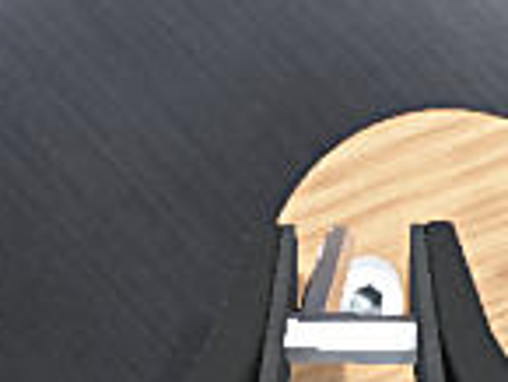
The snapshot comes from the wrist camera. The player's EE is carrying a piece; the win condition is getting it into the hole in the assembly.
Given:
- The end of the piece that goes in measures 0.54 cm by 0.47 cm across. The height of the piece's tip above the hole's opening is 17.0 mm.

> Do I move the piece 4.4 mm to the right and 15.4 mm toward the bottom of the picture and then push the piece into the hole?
Not yet. Swing the piece's tail end 3° to the right and 4° toward the top of the picture, pivoting on its tip. Turn it 20° anticlockwise, as seen from its tail end. Then make that move, and guide it straight in.

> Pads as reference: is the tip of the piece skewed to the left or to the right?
Right
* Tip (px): x=340, y=239
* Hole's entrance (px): x=368, y=302
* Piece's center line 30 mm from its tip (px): x=317, y=316
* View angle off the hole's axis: 18°
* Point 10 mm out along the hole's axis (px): x=367, y=321
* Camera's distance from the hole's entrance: 15.6 cm
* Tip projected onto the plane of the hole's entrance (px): x=344, y=216
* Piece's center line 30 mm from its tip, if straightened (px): x=327, y=298
